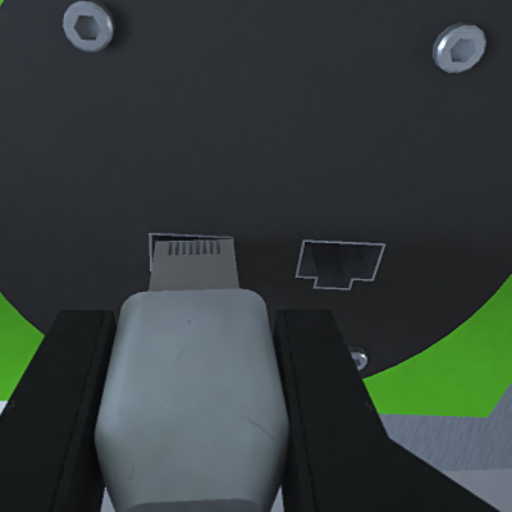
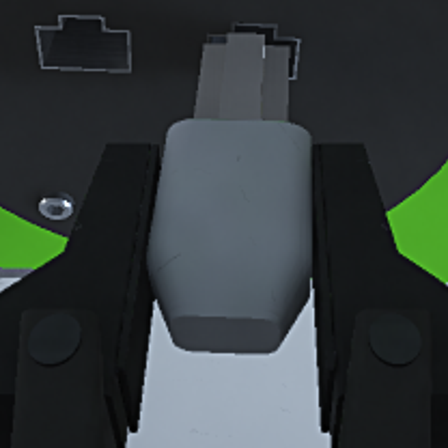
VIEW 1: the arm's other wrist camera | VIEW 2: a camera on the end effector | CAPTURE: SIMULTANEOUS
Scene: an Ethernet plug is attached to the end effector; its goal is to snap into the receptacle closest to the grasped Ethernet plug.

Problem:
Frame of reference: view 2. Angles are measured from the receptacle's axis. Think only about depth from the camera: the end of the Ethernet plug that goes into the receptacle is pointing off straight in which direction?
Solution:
Toward the camera
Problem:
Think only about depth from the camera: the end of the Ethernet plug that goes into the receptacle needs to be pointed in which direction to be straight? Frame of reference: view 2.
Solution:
Away from the camera
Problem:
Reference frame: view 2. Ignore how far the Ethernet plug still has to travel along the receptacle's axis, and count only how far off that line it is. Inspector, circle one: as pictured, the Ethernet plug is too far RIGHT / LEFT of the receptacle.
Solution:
Left
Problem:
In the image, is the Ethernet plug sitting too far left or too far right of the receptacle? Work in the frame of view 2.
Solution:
Left
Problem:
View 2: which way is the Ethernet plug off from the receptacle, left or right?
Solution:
left
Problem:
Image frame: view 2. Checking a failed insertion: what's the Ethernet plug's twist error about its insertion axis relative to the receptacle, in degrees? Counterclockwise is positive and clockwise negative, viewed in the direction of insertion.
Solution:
3°
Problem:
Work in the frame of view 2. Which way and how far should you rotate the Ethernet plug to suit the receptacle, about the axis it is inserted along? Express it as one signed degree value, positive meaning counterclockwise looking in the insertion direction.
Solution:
-3°
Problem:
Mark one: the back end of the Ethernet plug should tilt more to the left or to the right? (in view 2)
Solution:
right
